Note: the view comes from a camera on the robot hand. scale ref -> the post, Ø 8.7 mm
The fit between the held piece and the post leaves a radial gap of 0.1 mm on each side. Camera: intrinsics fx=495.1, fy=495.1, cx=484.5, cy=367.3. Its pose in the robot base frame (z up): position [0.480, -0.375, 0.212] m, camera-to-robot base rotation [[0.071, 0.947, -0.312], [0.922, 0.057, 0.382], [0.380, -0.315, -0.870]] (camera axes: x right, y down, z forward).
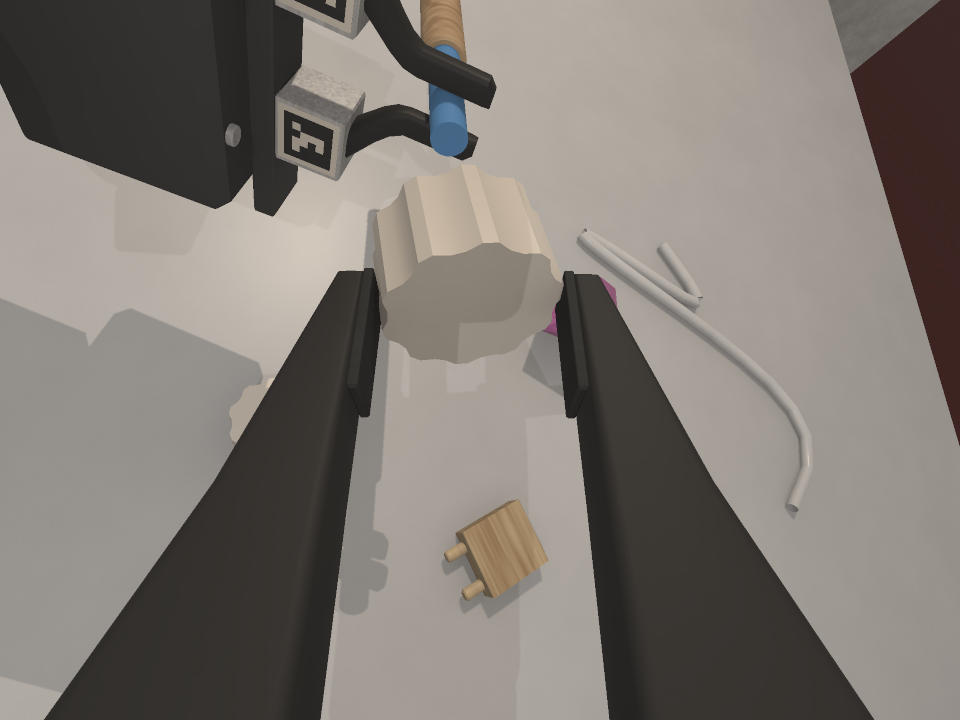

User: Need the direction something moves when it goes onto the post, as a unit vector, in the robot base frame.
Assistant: [-0.97, 0.08, -0.21]
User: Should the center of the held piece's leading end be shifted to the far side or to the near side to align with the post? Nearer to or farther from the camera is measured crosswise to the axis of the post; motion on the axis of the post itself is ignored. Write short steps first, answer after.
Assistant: Leading end at (456, 238), post at (449, 139)
Gap along the axis ≈ 33.8 mm
Pushed straight on, it lands at (449, 130)
Its miss has a component of 9.0 px to the near side
Scale that way ≈ 4.05 px/mm
Offset = 9.0 / 4.05 = 2.2 mm
Answer: Far side
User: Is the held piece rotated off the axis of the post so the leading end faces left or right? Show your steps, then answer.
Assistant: Leading end at (456, 238)
10 mm back along its center line: (465, 277)
If it were straight, that would be at (458, 278)
The difference has a component of 7.0 px right
At about 5.56 px/mm, that's 7.0 / 5.56 = 1.3 mm
Its back end leans asin(1.3 / 10) = 7° that way, so its leading end points left
Answer: Left
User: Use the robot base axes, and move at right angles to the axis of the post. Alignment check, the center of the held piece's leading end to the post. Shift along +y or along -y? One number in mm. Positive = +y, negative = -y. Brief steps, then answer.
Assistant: Move right ≈ -0.1 mm, along [0.00, 0.93, 0.36]
Move to the far side ≈ 2.2 mm, along [0.22, 0.35, -0.91]
y: -0.1 × 0.93 + 2.2 × 0.35 = 0.7 mm
Answer: 0.7
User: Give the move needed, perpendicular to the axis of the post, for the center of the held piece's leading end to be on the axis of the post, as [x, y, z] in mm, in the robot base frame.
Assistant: [0.5, 0.7, -2.0]
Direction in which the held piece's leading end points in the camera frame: [-0.20, -0.84, 0.51]
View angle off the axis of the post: 34 degrees
